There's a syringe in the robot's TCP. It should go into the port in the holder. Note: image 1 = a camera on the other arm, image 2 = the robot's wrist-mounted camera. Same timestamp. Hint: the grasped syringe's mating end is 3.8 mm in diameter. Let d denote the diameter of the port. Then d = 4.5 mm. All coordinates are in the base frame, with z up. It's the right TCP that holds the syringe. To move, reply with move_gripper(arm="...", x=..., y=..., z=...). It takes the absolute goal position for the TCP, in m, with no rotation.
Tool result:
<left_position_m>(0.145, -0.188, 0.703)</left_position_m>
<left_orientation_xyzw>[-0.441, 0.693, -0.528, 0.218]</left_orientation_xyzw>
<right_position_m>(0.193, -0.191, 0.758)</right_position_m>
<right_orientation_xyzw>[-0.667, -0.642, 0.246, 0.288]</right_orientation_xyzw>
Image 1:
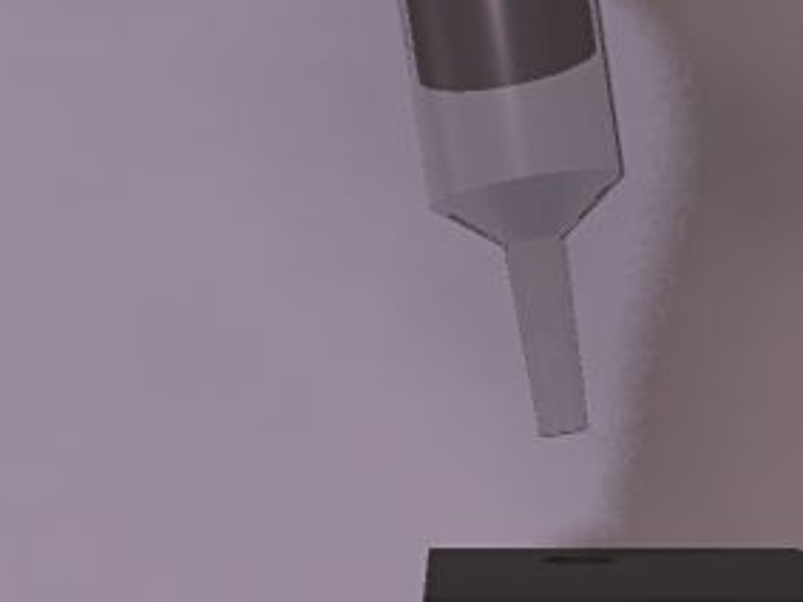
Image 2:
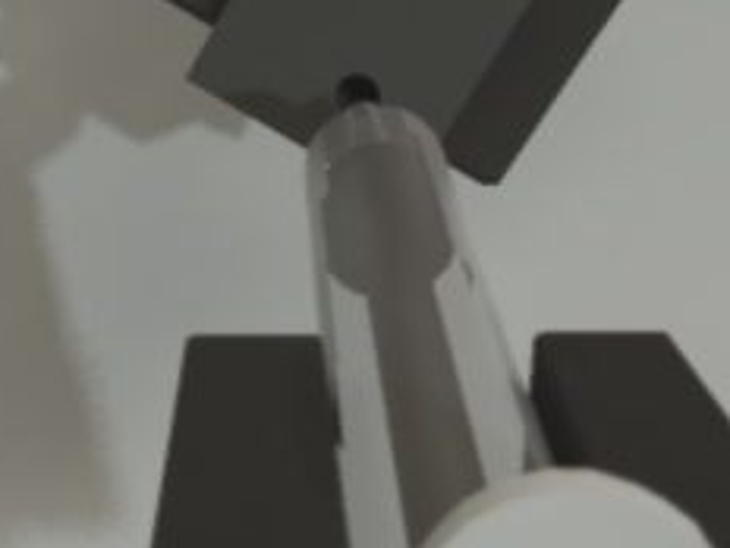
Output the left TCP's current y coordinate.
-0.188 m
